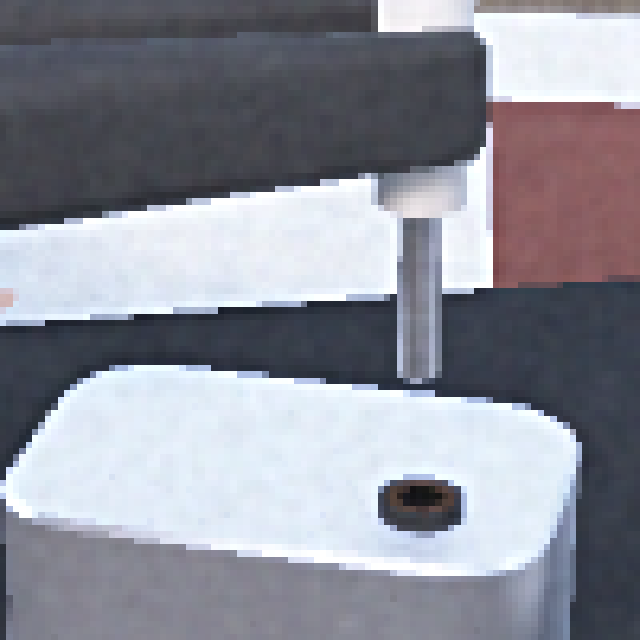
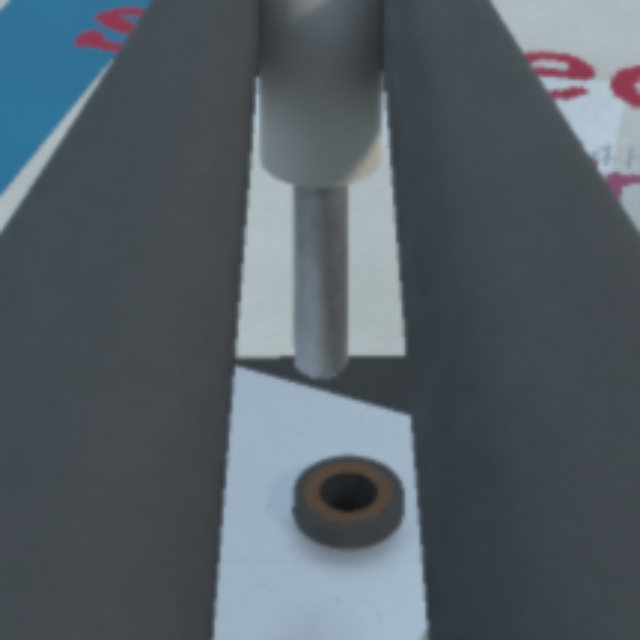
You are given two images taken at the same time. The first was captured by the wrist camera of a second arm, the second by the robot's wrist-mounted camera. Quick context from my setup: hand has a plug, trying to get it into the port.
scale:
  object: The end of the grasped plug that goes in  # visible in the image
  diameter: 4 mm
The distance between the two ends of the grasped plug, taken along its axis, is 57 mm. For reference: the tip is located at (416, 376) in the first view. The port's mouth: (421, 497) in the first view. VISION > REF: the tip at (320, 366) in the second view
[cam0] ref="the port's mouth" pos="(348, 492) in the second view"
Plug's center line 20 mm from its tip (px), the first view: (421, 179)
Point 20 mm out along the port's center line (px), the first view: (426, 308)
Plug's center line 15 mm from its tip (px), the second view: (320, 193)
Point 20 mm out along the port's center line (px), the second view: (350, 273)
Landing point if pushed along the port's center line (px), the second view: (320, 494)
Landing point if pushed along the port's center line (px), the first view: (413, 487)
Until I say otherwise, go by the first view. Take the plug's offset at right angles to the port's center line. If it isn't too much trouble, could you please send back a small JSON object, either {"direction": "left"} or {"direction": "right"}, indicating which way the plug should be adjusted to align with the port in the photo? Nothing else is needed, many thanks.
{"direction": "right"}
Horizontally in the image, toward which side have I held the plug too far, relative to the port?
The left.
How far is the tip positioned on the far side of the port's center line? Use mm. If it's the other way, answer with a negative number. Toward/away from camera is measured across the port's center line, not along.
2.0
